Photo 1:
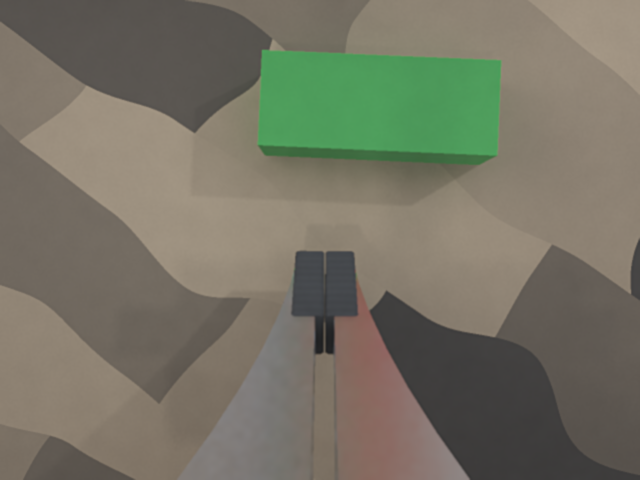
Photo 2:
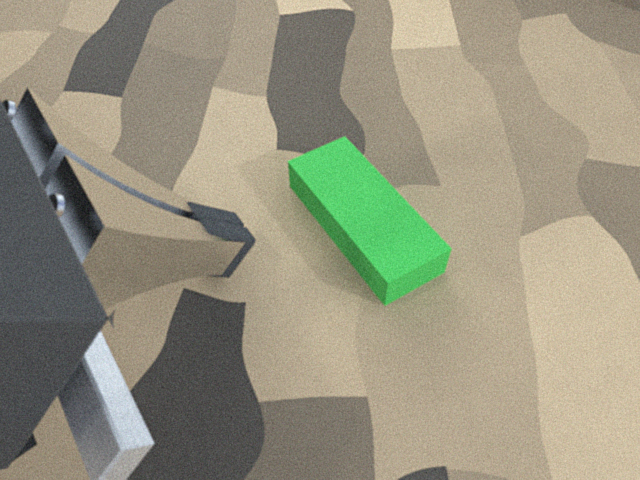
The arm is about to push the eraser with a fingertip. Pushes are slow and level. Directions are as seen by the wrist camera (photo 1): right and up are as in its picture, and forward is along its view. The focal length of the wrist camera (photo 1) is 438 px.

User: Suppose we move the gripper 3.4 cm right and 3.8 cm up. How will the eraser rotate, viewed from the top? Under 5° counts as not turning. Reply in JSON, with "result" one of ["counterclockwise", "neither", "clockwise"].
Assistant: {"result": "counterclockwise"}

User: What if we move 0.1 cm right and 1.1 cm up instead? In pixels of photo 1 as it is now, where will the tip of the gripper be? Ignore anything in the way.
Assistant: [329, 227]

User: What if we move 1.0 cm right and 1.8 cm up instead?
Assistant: [362, 200]

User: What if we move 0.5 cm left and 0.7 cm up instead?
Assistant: [305, 245]

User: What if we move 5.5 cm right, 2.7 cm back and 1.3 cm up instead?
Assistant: [608, 214]

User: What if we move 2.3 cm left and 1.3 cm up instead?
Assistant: [235, 221]
